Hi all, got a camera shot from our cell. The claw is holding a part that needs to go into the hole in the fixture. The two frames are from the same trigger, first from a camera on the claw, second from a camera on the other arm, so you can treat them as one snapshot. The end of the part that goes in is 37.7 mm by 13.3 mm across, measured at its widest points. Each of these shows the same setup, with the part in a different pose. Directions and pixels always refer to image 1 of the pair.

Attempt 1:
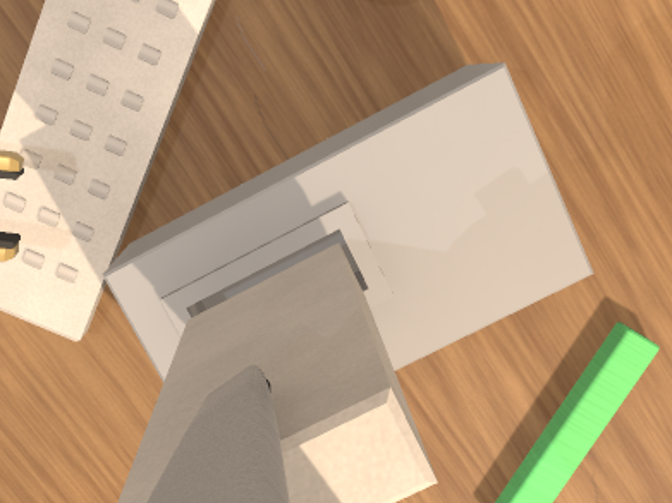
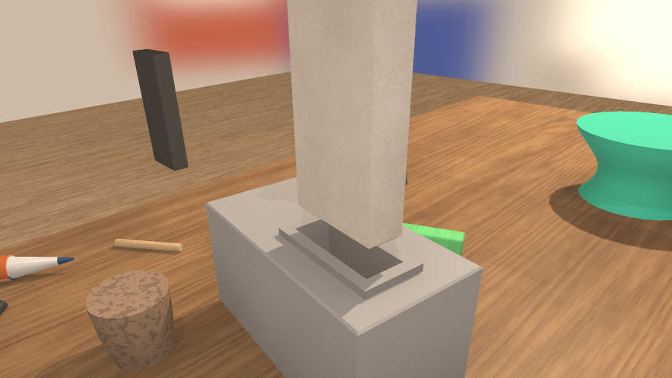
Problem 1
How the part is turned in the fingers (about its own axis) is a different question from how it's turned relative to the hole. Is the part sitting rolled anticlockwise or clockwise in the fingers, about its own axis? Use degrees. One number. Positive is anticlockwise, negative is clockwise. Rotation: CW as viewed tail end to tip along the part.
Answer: -8
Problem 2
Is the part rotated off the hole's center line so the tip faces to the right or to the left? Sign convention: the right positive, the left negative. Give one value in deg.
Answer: 0
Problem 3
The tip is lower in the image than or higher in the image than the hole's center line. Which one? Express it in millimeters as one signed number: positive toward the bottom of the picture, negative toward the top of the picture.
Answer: 0
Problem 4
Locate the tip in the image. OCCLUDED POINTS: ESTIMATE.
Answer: (276, 306)
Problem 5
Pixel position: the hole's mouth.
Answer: (277, 298)
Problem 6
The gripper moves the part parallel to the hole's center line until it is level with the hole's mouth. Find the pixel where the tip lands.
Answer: (276, 299)
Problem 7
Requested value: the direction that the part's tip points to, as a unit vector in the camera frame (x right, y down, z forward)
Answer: [0.00, -0.32, 0.95]
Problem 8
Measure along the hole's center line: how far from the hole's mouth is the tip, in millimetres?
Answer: 9 mm

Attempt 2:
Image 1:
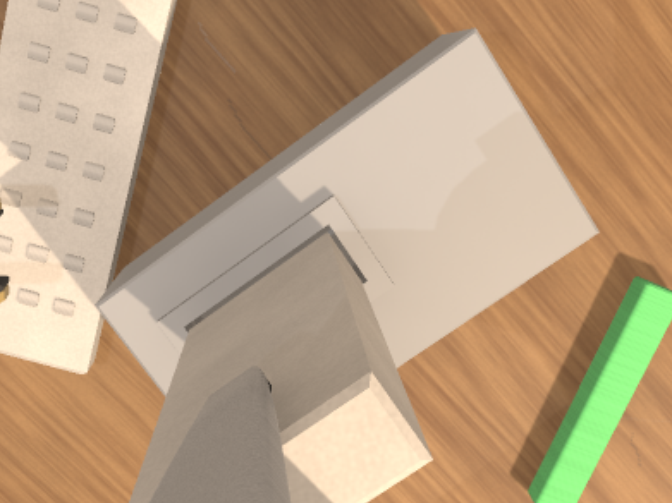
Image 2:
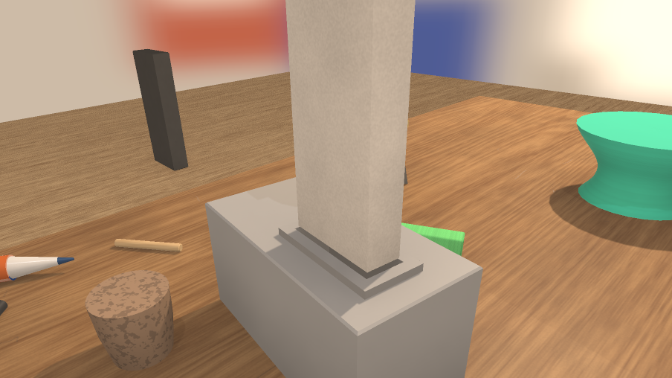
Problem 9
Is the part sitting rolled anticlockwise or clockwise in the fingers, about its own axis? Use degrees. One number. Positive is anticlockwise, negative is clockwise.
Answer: 0
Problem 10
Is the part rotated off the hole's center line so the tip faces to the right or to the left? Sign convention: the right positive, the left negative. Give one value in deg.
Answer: 0
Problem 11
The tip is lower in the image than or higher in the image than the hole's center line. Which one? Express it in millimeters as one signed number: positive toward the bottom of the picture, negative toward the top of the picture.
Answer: 0
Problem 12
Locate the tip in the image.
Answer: (274, 304)
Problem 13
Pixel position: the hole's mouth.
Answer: (275, 304)
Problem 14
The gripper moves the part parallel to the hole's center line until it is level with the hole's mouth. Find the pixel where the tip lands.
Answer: (274, 304)
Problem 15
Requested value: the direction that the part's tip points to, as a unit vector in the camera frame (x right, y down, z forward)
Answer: [0.00, -0.33, 0.95]
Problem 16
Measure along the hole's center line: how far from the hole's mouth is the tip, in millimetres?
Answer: 0 mm

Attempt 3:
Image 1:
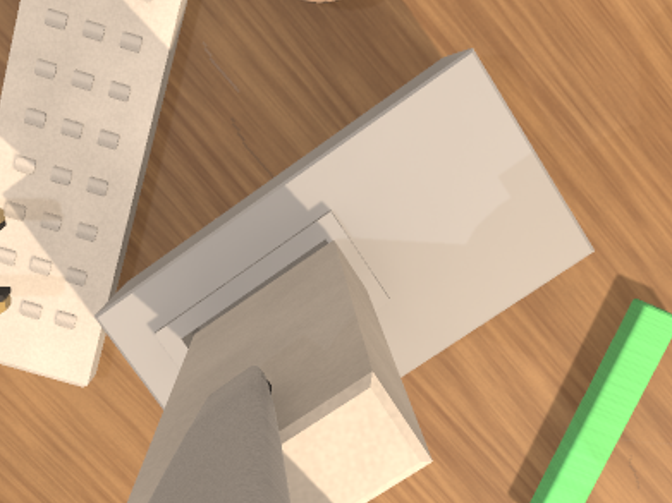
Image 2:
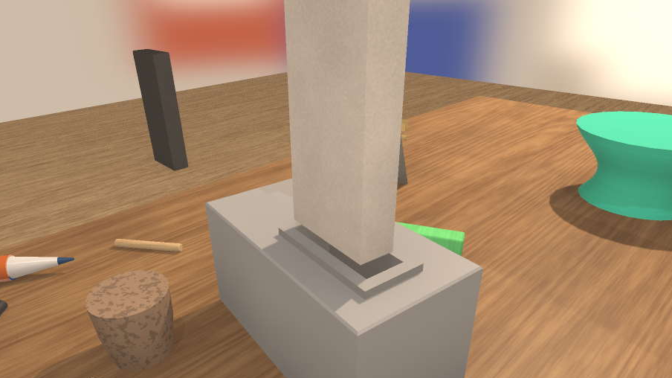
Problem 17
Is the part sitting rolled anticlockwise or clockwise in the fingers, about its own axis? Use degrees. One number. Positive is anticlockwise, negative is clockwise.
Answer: -1
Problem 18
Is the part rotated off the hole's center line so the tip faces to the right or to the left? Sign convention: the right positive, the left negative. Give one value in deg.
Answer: 0
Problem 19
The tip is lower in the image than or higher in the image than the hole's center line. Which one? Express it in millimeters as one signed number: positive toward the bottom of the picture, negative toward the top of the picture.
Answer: -2
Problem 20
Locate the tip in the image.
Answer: (279, 311)
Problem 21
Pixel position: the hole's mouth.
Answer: (271, 317)
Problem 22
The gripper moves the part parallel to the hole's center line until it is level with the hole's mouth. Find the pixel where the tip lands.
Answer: (280, 310)
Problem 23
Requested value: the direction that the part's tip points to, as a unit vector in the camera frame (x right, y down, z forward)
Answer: [0.01, -0.31, 0.95]
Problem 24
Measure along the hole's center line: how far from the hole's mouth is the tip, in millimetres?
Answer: 2 mm

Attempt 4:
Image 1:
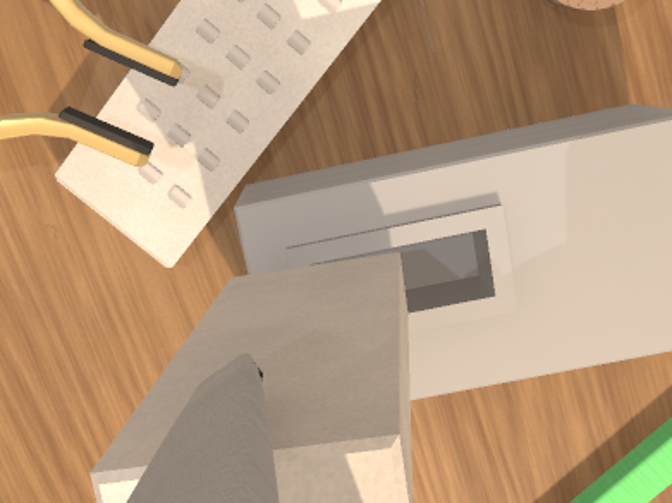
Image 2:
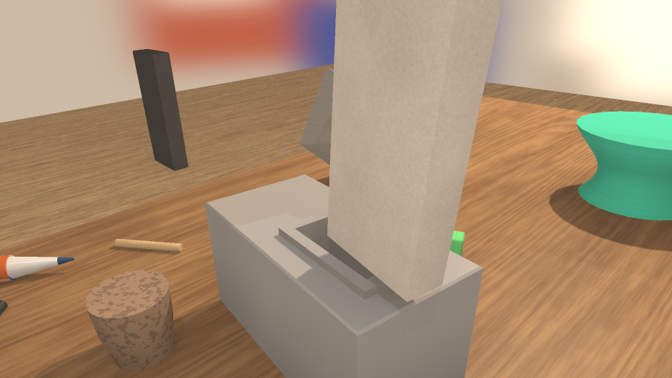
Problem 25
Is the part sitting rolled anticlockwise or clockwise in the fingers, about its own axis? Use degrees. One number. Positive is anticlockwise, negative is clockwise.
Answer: -26
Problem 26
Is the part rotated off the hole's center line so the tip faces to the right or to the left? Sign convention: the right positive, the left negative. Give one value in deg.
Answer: 4
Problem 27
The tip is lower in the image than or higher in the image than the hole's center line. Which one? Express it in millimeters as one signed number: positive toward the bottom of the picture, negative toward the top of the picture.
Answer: 2
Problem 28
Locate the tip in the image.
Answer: (319, 293)
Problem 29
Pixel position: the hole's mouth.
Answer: (402, 280)
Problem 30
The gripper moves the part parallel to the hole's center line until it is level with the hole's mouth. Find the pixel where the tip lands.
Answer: (319, 290)
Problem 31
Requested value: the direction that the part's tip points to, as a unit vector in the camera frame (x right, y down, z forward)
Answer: [0.10, -0.35, 0.93]
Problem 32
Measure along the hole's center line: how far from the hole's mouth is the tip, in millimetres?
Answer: 3 mm
